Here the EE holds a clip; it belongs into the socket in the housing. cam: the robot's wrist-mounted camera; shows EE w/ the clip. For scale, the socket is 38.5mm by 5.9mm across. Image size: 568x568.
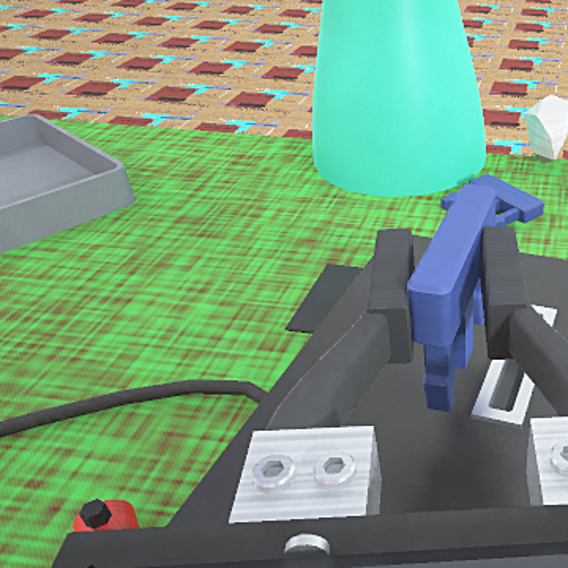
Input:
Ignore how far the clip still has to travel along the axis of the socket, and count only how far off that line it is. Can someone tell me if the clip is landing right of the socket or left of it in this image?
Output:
It's landing left of it.
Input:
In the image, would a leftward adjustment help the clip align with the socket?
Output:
No
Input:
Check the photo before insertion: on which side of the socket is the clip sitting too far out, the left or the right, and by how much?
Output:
The left, 14.7 mm
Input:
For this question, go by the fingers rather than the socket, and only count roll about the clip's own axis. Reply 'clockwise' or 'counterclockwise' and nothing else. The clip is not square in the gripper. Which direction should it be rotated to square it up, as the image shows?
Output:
counterclockwise
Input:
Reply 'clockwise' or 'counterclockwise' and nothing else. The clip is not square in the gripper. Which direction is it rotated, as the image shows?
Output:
clockwise
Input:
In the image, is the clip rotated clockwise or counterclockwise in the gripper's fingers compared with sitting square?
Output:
clockwise
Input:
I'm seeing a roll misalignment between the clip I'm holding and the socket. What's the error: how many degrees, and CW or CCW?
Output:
3° CCW
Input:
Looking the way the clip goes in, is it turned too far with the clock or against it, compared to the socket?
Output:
Against it
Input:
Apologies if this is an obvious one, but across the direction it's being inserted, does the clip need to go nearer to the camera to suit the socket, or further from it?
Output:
further
